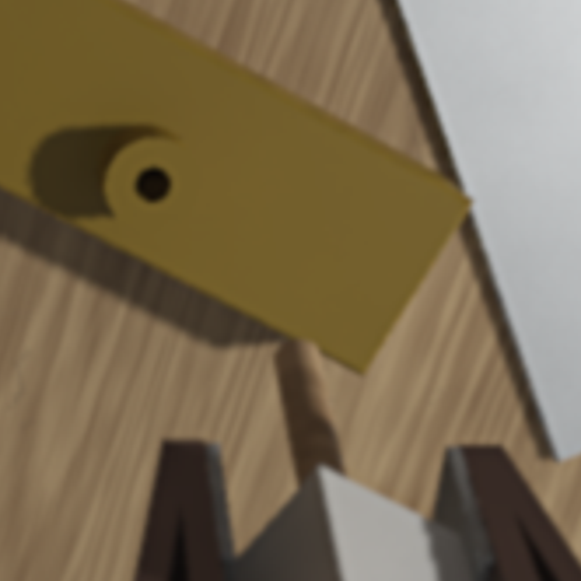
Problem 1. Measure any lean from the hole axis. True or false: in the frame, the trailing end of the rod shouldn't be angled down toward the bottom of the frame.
True
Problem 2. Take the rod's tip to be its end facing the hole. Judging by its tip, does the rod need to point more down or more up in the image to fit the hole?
down
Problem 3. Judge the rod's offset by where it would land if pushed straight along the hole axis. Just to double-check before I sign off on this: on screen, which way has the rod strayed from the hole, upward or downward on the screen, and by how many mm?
Upward, 3.5 mm
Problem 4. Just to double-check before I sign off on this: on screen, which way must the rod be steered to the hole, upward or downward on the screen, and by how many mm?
Downward, 3.5 mm
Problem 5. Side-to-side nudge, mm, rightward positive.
-1.0 mm
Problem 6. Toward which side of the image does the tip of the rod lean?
Right
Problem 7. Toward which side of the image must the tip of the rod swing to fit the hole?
Left
